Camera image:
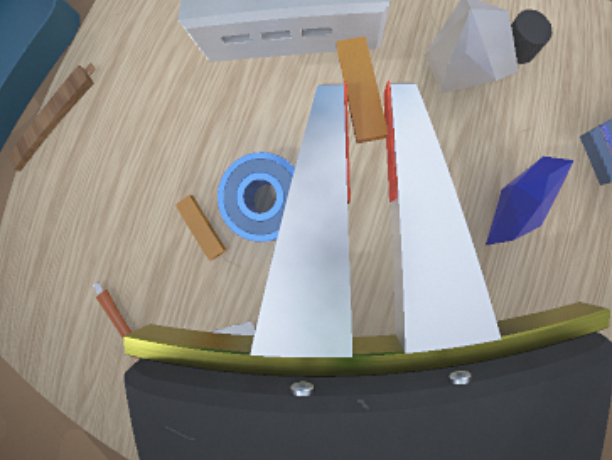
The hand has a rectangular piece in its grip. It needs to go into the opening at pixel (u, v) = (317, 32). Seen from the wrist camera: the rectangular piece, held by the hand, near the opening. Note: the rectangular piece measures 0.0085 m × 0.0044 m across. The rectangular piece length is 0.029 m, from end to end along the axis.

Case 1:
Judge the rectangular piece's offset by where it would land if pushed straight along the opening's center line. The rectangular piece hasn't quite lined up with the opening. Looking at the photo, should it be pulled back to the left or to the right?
It should be pulled back to the left.
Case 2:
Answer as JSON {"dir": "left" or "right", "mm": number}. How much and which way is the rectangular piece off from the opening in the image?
{"dir": "right", "mm": 9.6}
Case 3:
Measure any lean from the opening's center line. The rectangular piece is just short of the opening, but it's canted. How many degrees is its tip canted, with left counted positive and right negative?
+7°
